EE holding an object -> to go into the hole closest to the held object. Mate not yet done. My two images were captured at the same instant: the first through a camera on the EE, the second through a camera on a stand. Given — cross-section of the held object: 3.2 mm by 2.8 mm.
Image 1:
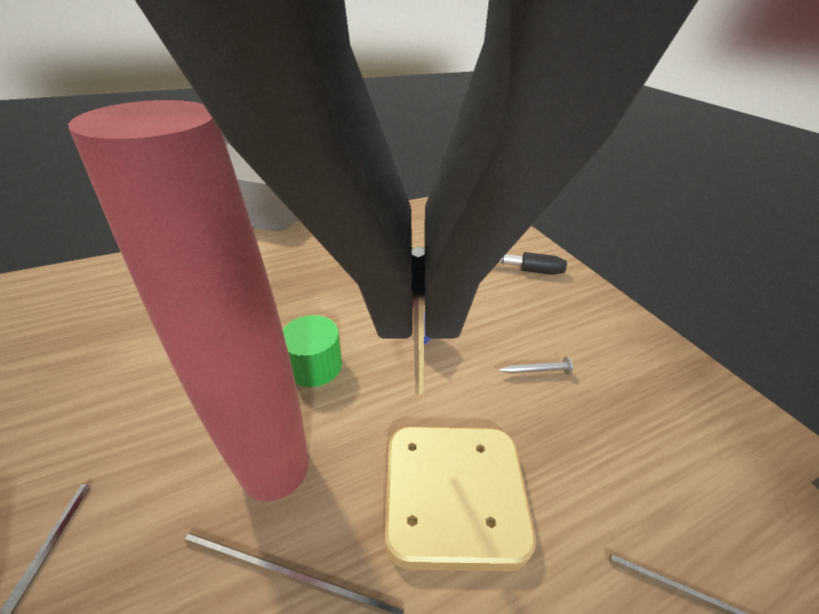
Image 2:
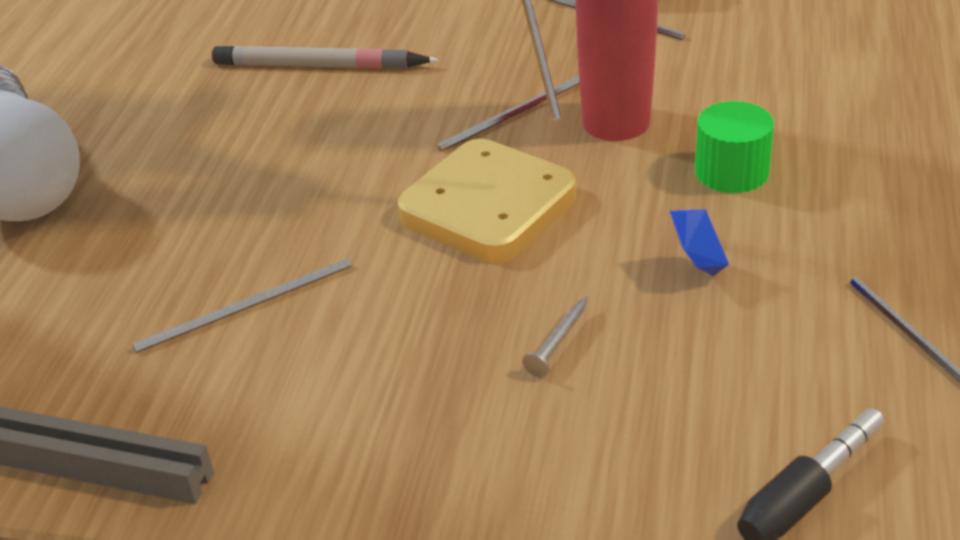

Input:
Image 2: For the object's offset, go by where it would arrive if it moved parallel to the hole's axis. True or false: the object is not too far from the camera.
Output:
True
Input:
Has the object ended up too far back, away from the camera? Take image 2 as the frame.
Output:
No
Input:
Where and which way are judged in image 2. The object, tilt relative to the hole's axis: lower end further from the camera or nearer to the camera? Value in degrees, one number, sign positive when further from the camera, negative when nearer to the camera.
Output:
-12.6
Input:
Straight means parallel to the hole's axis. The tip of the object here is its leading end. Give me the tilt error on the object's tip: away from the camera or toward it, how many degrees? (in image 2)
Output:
Toward the camera, 12.6°
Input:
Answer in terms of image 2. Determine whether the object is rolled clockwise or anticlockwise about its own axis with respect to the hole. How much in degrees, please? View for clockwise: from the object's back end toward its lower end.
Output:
Hard to tell from this view: probably between 6.0° clockwise and 25.0° anticlockwise. A closer look or another angle would help.
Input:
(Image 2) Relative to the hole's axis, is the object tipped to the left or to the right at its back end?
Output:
left
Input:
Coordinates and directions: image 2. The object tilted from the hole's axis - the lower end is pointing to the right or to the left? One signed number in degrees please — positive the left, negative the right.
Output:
-11.9
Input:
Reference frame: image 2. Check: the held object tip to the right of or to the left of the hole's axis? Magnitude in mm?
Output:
3.9 mm right
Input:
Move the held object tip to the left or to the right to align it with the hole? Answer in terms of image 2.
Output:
left
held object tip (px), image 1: (419, 391)
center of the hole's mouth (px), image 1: (412, 446)
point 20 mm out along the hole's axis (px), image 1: (414, 417)
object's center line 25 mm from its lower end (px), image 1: (419, 362)
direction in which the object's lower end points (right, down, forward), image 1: [0.02, 0.54, 0.84]
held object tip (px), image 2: (556, 118)
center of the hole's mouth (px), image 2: (547, 177)
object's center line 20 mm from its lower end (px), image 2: (542, 63)
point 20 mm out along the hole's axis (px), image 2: (545, 129)
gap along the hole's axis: 27.4 mm
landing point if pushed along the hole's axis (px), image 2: (558, 184)
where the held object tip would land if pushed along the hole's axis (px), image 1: (415, 433)
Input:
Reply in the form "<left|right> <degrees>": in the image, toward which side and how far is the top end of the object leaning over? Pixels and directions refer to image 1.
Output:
left 1.9
